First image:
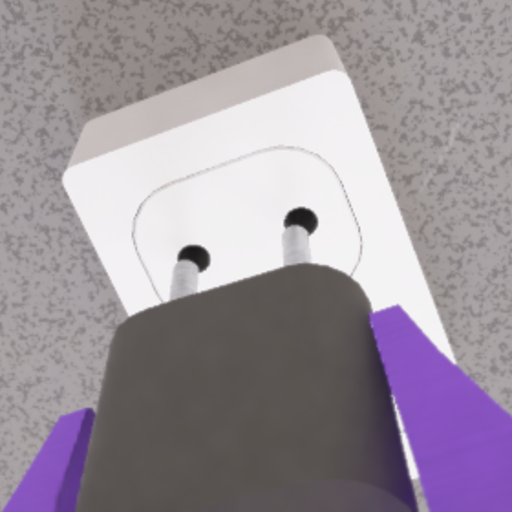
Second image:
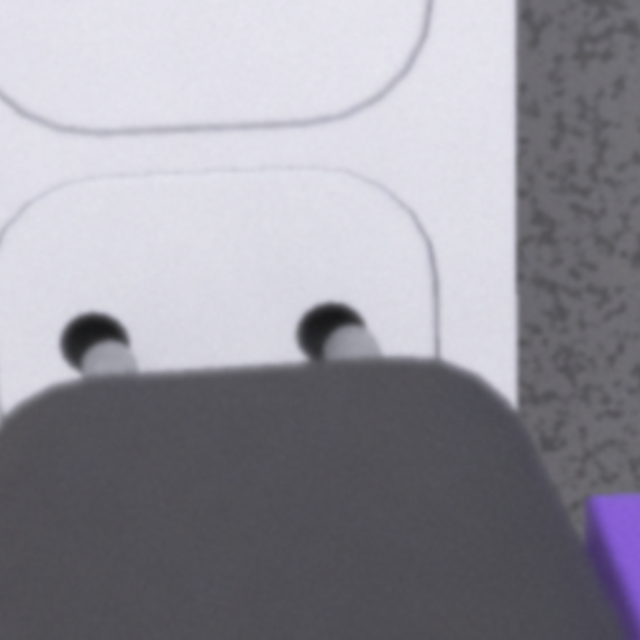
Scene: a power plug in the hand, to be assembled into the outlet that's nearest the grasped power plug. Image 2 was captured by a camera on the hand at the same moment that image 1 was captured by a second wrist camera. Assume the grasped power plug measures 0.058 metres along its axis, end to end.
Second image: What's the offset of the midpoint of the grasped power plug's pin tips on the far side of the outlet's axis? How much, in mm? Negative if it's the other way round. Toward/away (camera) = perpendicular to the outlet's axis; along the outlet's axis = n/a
0.0

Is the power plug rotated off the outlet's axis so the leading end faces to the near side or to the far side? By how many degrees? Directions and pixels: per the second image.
4 degrees to the far side

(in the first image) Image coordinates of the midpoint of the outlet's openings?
(246, 241)

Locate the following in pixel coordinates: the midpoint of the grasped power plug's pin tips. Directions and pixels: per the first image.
(239, 252)

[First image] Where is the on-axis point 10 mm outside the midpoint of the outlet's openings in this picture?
(248, 273)

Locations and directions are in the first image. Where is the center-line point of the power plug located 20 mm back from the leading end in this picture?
(239, 335)

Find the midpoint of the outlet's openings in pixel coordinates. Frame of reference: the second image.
(212, 339)

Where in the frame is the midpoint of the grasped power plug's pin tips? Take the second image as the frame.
(230, 357)

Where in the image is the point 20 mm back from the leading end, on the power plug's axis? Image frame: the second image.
(251, 489)

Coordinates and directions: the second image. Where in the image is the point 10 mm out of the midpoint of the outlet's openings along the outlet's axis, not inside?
(214, 405)

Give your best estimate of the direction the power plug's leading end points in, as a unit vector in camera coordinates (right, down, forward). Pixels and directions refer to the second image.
[-0.03, -0.19, 0.98]

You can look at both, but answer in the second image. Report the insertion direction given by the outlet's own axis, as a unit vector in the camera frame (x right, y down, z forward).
[0.02, -0.25, 0.97]

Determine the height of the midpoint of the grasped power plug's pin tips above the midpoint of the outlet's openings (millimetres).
3.0

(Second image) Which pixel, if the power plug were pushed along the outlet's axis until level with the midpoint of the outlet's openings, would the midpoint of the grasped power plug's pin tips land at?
(229, 338)

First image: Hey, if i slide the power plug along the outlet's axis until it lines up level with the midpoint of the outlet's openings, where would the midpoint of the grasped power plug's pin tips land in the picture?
(239, 243)

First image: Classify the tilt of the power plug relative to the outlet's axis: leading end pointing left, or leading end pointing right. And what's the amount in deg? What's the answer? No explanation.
2 degrees right

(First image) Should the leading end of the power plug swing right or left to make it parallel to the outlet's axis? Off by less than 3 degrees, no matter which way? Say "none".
none

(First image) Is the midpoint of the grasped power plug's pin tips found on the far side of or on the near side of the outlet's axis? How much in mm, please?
0.4 mm to the far side
